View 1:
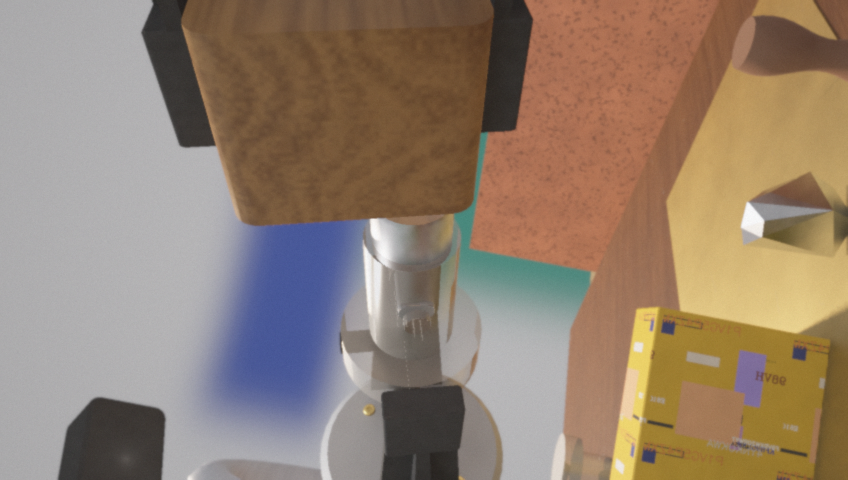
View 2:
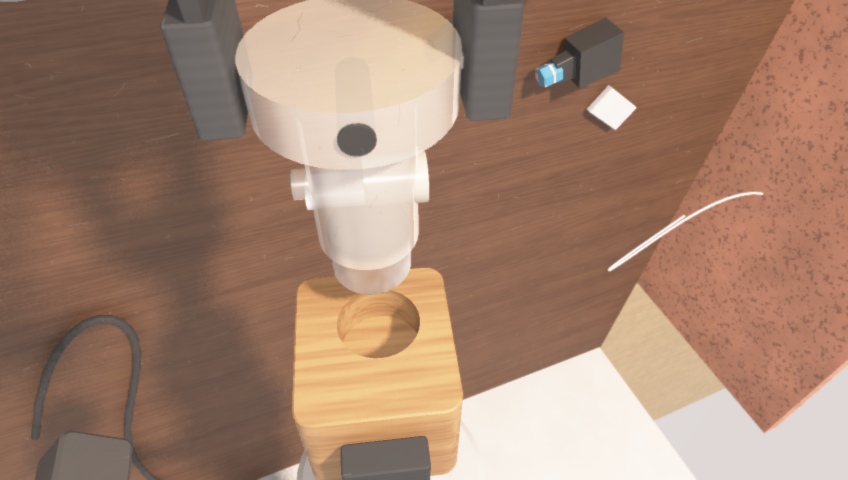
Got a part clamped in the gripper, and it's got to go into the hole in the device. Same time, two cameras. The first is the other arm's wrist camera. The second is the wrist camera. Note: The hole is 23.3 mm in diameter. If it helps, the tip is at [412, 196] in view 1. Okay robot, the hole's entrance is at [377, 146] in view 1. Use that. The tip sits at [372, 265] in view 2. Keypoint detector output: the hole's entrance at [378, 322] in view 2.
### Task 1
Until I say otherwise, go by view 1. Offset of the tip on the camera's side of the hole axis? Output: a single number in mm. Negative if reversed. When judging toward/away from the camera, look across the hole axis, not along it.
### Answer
-0.2
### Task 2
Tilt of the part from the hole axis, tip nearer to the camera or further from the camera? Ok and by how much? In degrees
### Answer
0°
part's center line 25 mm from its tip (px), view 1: [411, 264]
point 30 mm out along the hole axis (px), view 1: [381, 239]
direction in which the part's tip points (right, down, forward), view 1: [0.02, -0.69, -0.72]
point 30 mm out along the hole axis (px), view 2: [371, 251]
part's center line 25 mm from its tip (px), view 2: [365, 198]
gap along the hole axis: 15.3 mm
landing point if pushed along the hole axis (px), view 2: [375, 299]
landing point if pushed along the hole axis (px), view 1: [412, 145]
